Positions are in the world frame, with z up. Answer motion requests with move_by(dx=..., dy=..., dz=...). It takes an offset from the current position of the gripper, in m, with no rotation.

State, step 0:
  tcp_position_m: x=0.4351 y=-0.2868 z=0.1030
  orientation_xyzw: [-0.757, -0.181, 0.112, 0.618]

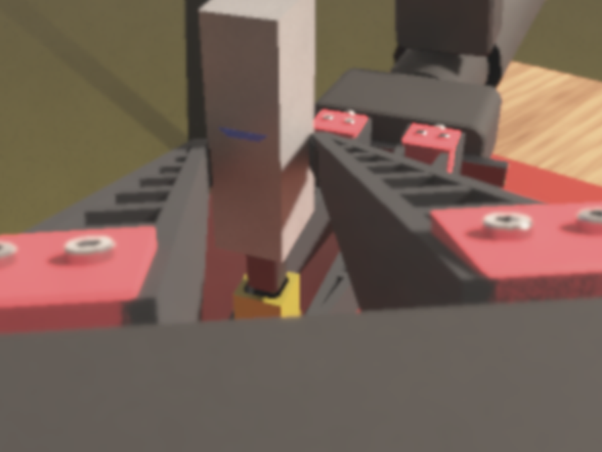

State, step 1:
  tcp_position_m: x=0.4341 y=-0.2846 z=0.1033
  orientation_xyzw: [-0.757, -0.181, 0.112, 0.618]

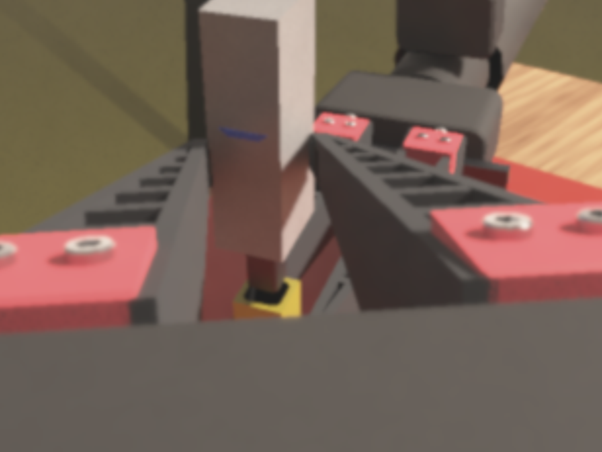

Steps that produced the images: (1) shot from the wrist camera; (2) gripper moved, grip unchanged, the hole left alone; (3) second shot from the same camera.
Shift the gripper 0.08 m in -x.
move_by(dx=-0.0800, dy=0.0000, dz=0.0000)

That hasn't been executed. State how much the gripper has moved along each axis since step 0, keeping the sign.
x=-0.0010 y=0.0022 z=0.0003

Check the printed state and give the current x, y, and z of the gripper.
x=0.4341 y=-0.2846 z=0.1033

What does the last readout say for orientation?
[-0.757, -0.181, 0.112, 0.618]
